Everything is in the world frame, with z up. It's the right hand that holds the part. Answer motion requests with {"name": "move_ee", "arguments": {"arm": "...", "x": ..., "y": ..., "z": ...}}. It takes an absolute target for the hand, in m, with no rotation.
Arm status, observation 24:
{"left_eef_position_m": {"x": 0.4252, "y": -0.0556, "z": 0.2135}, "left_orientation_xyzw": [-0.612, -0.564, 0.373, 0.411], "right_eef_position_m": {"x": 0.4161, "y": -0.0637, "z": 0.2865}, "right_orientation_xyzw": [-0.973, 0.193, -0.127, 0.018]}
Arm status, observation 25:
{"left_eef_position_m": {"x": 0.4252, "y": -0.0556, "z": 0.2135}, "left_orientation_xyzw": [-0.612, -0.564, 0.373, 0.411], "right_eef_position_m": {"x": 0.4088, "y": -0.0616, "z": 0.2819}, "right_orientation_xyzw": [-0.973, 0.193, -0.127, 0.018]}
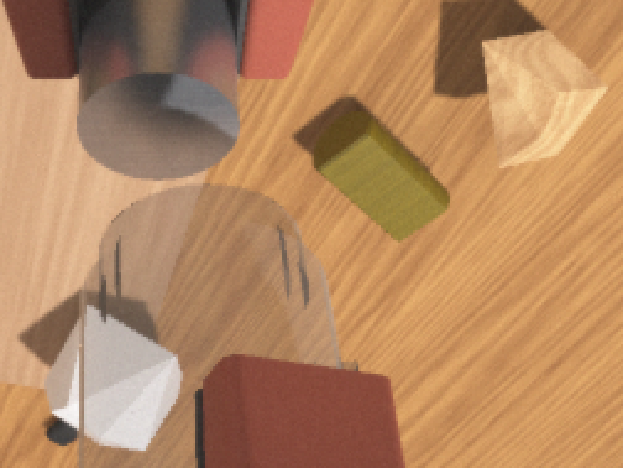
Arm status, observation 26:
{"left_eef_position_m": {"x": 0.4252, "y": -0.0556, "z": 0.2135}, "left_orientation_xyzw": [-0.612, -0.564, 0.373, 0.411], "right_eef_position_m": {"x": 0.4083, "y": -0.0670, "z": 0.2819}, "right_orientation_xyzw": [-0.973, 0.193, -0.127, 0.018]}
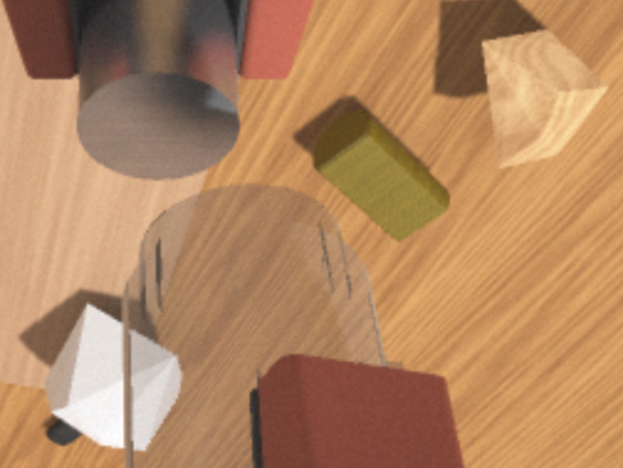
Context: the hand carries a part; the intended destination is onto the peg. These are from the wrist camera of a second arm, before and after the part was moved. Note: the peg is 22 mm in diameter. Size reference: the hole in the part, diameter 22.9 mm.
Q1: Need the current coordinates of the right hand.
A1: {"x": 0.4083, "y": -0.0670, "z": 0.2819}
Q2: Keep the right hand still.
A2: {"name": "move_ee", "arguments": {"arm": "right", "x": 0.4083, "y": -0.0670, "z": 0.2819}}
